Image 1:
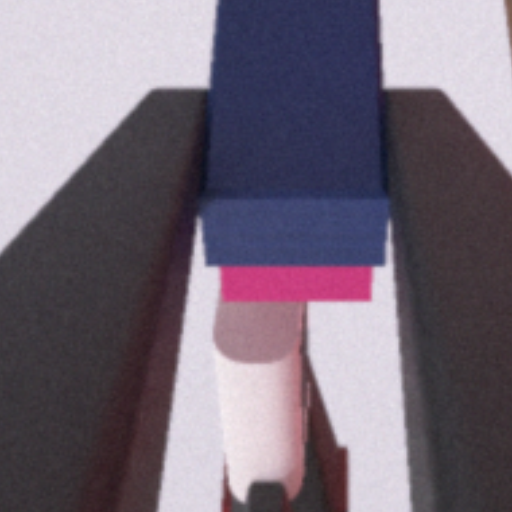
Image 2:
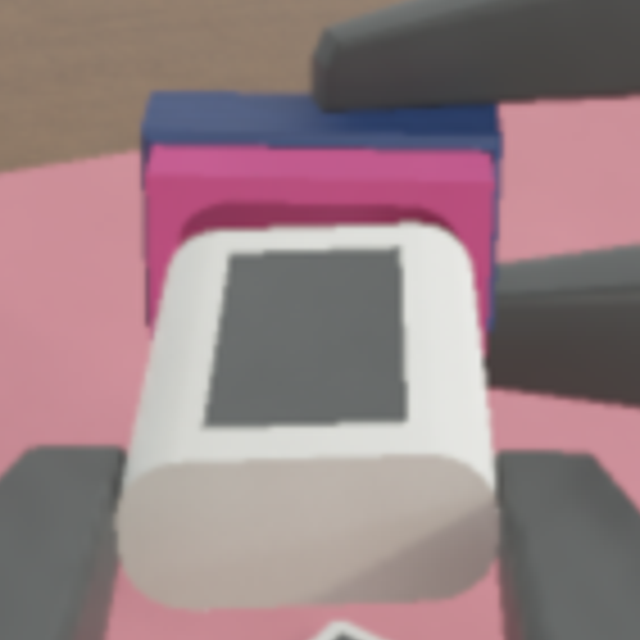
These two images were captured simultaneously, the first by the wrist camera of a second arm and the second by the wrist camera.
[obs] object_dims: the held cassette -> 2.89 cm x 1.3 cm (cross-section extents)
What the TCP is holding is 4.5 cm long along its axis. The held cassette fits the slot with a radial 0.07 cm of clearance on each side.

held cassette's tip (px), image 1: [261, 283]
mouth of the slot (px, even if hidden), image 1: [298, 197]
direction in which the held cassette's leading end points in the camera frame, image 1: [0.00, -0.71, -0.70]
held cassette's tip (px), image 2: [320, 292]
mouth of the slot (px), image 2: [319, 268]
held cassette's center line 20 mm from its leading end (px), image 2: [315, 385]
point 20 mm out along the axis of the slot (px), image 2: [314, 349]
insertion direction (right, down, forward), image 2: [-0.01, -0.47, 0.88]
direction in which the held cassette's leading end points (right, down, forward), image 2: [-0.01, -0.47, 0.88]
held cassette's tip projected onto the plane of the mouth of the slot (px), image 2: [323, 213]
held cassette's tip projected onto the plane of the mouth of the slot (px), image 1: [256, 200]
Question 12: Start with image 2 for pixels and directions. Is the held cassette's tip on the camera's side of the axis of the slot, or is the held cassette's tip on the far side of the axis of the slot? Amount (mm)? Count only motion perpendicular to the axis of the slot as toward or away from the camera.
6 mm to the camera's side
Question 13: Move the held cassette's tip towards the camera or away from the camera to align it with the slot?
away
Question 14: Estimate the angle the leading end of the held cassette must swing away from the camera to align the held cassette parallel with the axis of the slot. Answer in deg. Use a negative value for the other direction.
0
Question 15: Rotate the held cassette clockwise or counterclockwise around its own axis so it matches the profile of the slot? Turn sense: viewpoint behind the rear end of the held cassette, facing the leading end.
clockwise
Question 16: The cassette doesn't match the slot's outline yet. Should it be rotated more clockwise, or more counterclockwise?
It should be rotated more clockwise.
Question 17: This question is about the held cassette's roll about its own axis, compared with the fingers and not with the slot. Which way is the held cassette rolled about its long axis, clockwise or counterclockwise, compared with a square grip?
counterclockwise
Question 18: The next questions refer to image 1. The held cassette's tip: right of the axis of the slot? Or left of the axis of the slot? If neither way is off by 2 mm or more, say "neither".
left
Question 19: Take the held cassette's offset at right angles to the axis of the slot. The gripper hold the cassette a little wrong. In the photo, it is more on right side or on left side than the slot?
Left side
